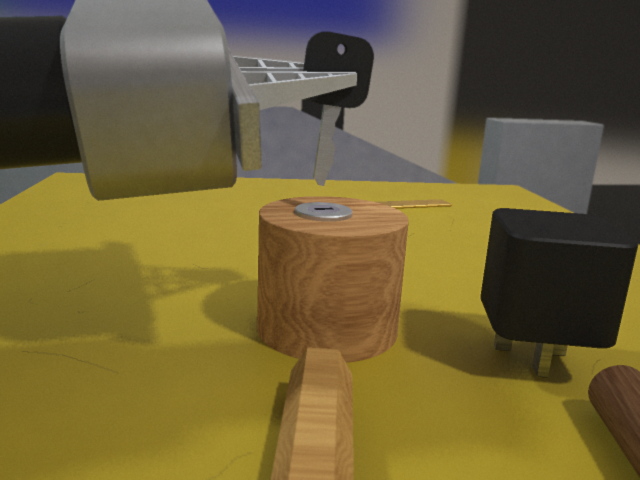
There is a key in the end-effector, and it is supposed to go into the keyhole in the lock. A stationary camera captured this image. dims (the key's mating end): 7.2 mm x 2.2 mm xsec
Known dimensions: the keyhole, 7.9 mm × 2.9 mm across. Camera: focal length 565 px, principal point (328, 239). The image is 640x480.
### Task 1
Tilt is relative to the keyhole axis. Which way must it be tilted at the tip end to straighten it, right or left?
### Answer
right

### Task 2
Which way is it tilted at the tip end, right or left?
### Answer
left

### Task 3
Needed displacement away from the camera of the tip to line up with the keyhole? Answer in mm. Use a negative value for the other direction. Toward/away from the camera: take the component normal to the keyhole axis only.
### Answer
-5.4

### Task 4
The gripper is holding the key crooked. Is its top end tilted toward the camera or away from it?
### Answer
away

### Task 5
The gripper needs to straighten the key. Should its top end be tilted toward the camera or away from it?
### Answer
toward
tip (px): (320, 185)
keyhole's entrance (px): (323, 208)
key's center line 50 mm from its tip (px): (339, 58)
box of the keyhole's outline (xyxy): [313, 207, 334, 210]
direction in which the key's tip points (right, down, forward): [-0.15, 0.96, 0.24]

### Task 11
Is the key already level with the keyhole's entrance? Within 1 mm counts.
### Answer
no
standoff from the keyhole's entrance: 8.6 mm
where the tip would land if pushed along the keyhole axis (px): (319, 205)
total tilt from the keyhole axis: 6 degrees
